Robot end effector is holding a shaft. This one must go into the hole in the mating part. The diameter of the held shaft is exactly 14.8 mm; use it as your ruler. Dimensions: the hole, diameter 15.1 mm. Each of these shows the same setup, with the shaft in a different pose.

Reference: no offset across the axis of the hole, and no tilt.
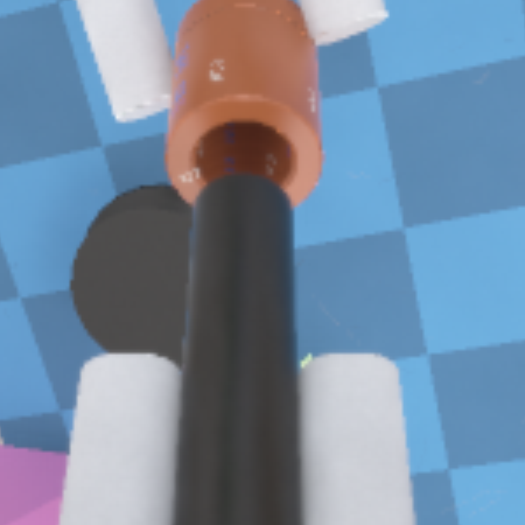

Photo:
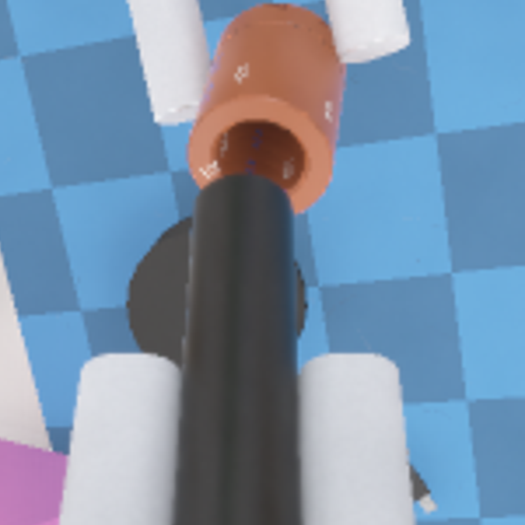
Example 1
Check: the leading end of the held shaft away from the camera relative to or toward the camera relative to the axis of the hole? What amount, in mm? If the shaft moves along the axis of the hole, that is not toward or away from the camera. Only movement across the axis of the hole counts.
toward, 6 mm

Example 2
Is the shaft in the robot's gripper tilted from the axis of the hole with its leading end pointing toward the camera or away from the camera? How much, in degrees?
toward, 2°

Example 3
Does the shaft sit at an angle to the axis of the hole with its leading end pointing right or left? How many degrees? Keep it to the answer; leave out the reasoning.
left, 8°
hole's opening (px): (259, 162)

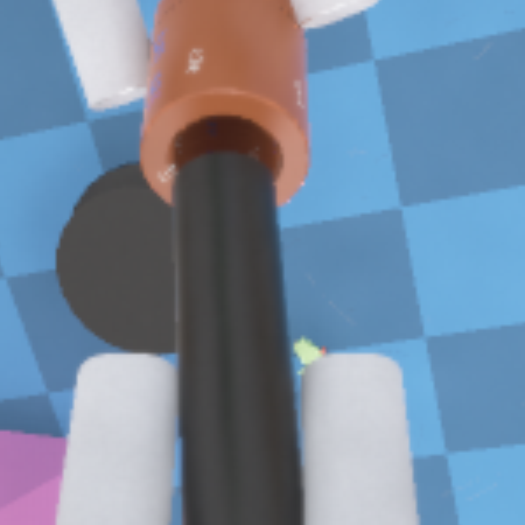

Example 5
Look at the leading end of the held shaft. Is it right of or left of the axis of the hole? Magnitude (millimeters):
0 mm

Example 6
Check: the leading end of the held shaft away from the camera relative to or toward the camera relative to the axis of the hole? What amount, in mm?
away, 2 mm

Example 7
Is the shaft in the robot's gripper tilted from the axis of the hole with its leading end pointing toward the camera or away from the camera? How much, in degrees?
toward, 8°

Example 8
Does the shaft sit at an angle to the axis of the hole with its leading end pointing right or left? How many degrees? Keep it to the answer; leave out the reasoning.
left, 4°
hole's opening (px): (225, 161)

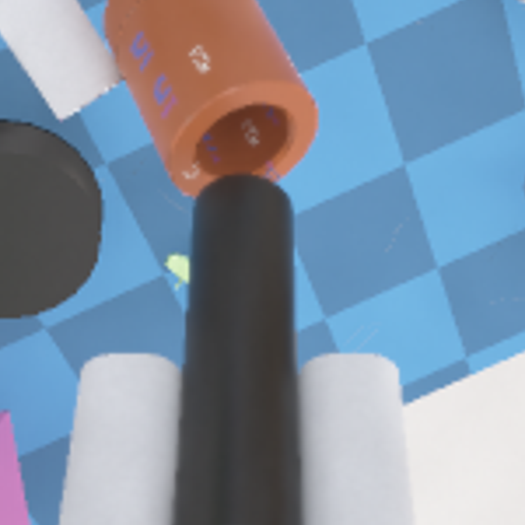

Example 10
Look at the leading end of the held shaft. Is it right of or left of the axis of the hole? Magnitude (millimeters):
left, 5 mm

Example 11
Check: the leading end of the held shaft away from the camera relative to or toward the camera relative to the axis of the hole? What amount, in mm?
away, 1 mm

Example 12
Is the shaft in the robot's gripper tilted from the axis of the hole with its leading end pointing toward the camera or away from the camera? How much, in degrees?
away, 17°

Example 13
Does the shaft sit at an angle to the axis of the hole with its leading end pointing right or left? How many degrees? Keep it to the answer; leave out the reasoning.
right, 18°
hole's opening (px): (245, 145)

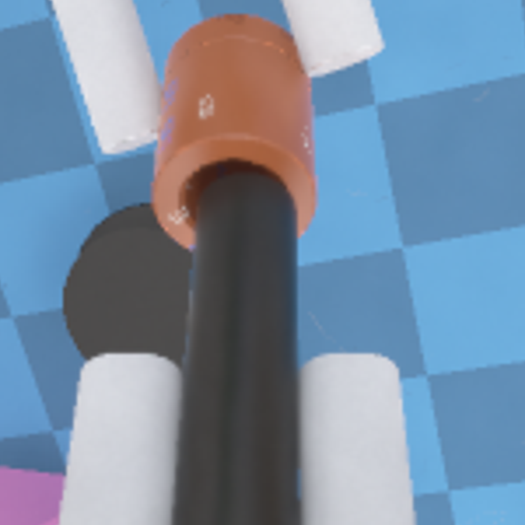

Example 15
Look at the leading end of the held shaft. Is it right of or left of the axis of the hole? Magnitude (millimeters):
right, 2 mm

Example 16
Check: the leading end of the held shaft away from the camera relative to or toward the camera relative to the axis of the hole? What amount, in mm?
0 mm

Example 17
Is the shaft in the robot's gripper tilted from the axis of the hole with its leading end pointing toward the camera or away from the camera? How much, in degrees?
0°

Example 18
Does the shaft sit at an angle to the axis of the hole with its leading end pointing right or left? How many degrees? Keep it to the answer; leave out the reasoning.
right, 1°
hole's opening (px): (234, 203)
